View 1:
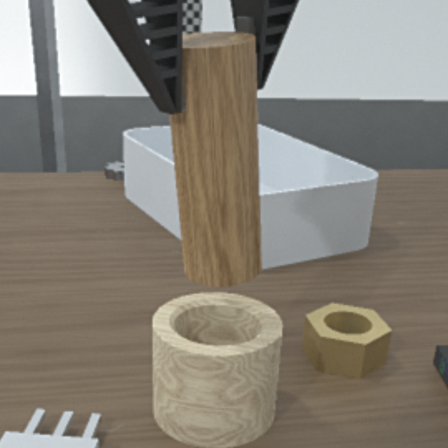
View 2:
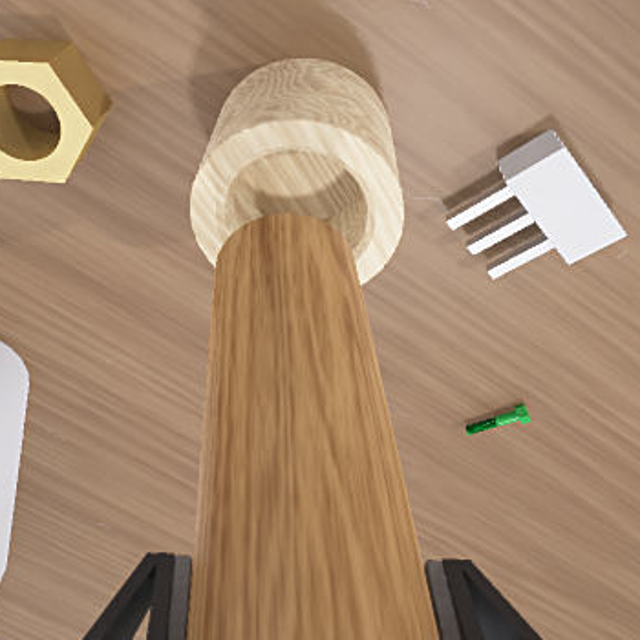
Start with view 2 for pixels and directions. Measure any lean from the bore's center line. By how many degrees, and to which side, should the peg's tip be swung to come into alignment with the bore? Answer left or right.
6 degrees, right
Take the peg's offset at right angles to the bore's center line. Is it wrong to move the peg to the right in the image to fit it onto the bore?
No
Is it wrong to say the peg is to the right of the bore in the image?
Yes
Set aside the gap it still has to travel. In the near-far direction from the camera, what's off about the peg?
It's too near the camera.
